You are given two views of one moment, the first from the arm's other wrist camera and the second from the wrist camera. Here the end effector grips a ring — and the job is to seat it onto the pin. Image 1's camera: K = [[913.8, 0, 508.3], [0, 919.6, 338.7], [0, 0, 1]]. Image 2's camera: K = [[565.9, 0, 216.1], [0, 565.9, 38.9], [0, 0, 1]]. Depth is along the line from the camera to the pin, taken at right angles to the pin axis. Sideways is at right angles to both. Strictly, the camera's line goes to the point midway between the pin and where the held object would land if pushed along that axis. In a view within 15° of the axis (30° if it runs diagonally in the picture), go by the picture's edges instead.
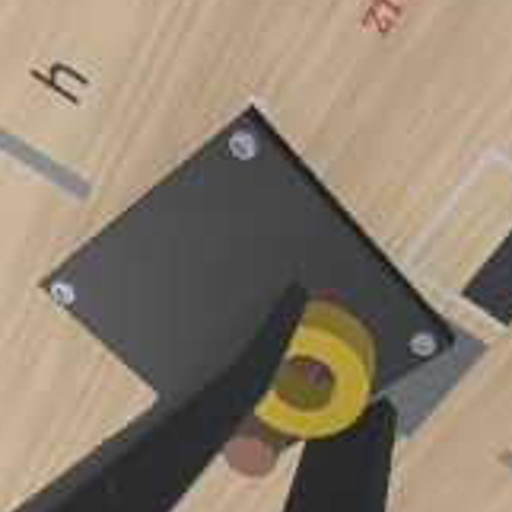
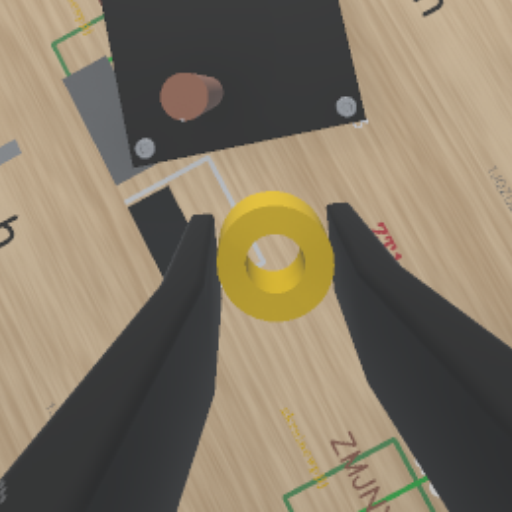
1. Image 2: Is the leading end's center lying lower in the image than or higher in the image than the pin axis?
lower
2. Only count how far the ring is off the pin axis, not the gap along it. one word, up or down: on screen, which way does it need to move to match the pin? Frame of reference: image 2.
up
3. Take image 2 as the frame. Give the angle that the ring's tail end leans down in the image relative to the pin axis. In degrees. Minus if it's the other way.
6
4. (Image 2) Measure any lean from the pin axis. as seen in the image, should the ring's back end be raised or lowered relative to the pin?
it should be raised.
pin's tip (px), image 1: (249, 457)
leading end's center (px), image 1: (315, 355)
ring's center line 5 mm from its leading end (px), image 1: (309, 369)
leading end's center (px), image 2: (272, 243)
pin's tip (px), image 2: (184, 96)
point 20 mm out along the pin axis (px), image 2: (171, 98)
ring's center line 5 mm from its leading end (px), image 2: (273, 253)
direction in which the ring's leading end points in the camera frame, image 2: [0.04, -0.02, 1.00]
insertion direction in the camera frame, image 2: [0.06, 0.08, 0.99]
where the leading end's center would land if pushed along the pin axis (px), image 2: (271, 235)
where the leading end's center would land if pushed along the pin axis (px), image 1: (324, 336)
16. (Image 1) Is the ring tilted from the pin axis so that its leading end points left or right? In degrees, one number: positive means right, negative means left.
-2
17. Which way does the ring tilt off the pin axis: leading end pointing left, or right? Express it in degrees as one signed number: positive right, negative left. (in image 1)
-2
